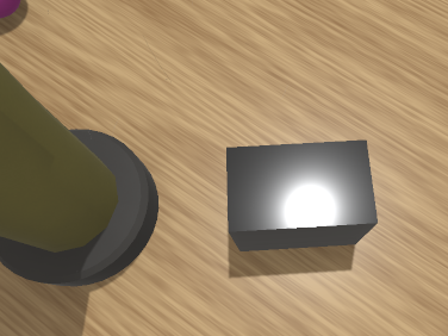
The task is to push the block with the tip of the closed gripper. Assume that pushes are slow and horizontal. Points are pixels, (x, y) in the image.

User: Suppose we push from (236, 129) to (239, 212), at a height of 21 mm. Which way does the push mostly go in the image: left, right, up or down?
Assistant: down

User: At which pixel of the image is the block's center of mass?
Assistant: (297, 201)

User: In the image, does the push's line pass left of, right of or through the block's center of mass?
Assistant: Left of it

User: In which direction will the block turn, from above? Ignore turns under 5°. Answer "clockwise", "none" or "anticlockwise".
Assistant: anticlockwise
